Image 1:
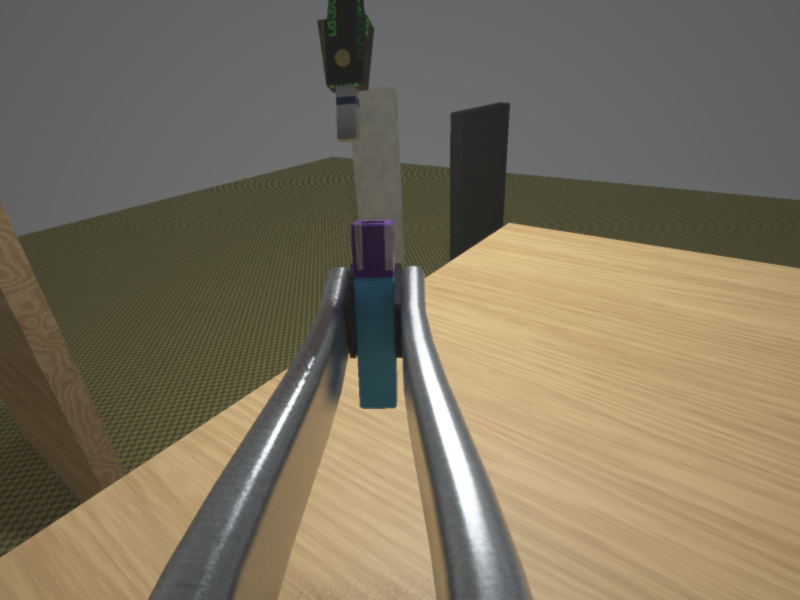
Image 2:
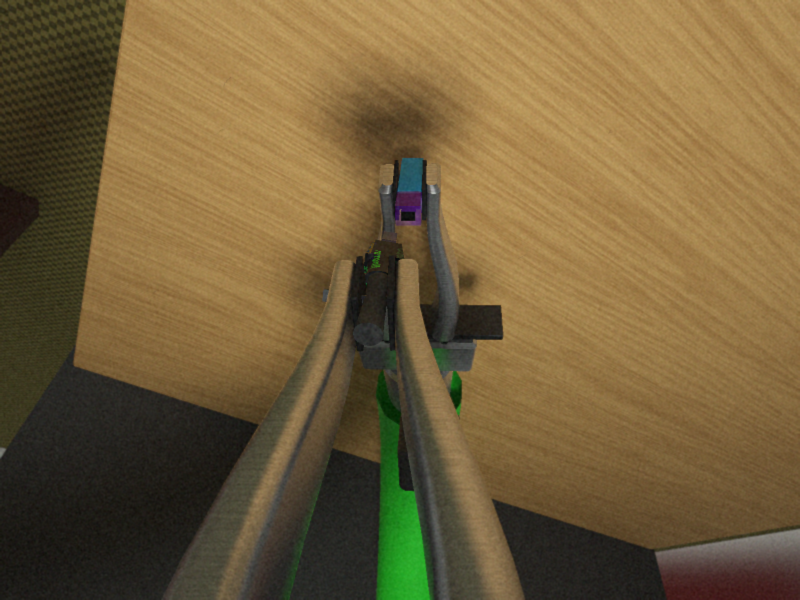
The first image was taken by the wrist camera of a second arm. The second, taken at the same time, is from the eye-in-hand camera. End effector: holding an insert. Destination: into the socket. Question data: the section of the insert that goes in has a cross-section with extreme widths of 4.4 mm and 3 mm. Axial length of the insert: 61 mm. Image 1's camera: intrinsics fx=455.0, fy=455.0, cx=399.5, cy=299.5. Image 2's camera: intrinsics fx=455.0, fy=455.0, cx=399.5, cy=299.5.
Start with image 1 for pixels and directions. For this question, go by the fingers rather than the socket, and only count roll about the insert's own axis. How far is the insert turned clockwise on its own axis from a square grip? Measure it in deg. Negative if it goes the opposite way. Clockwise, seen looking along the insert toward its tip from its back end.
10
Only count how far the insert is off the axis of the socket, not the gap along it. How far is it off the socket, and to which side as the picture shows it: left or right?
4.8 mm to the left
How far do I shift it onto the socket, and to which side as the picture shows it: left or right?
4.8 mm to the right
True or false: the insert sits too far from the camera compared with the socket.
True
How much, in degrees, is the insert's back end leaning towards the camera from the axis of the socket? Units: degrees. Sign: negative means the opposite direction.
-10
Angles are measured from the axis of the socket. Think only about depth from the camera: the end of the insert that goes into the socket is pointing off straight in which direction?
Toward the camera
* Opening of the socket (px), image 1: (372, 222)
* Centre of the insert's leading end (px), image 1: (348, 140)
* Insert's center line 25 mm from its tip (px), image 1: (346, 22)
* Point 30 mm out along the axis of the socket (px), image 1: (367, 80)
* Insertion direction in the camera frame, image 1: [0.02, 0.96, 0.29]
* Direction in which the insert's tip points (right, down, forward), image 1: [0.01, 0.99, 0.11]
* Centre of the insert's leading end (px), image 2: (390, 236)
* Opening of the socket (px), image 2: (408, 216)
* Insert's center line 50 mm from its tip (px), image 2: (373, 310)
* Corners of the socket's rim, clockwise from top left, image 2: (401, 211), (414, 211), (415, 220), (401, 220)
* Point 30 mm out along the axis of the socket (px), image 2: (403, 262)
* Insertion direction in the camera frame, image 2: [0.06, -0.62, 0.78]
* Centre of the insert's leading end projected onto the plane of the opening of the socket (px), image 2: (394, 210)
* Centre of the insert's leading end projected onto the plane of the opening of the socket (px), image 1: (352, 221)
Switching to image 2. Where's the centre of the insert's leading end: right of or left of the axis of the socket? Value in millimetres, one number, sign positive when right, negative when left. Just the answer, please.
-5.3
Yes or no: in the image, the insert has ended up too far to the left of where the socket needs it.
Yes
